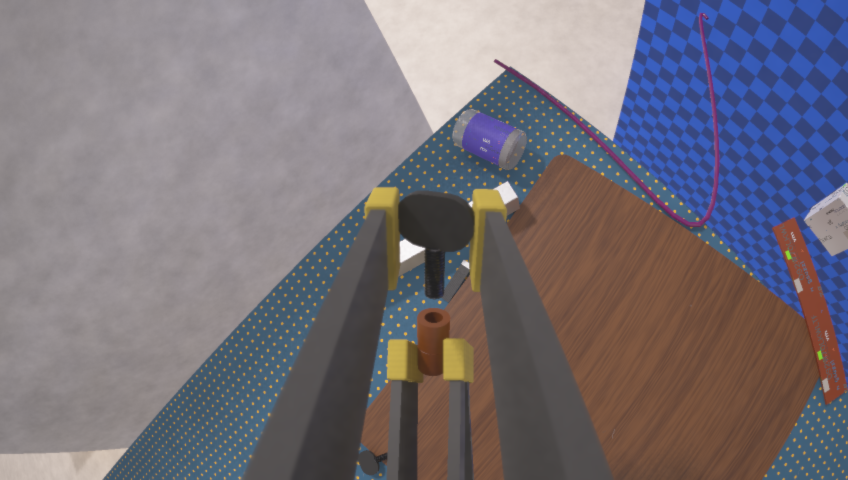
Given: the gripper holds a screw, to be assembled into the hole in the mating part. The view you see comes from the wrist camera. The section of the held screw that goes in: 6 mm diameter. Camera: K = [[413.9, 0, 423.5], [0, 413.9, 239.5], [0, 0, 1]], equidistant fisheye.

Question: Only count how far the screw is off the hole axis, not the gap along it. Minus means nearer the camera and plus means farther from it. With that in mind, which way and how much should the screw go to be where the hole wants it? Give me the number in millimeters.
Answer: +15.4 mm
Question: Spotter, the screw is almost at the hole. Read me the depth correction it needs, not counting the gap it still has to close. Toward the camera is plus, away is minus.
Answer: -15.4 mm
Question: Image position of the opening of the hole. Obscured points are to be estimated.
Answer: (433, 317)
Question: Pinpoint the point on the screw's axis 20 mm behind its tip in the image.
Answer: (435, 233)
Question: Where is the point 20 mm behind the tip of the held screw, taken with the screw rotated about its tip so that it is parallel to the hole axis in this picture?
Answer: (435, 233)
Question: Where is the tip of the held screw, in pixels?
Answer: (434, 294)
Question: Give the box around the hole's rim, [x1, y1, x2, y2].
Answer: [424, 311, 443, 323]
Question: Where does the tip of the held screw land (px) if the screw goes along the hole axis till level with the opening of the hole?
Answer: (433, 345)
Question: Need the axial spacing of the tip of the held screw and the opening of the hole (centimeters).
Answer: 2.02
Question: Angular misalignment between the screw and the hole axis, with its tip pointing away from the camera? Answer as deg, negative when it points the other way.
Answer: 0
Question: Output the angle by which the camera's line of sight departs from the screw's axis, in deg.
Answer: 56
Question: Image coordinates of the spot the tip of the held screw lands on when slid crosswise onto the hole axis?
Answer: (434, 268)
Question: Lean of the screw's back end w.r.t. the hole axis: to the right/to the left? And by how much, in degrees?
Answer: 0°
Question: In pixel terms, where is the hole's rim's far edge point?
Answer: (433, 311)
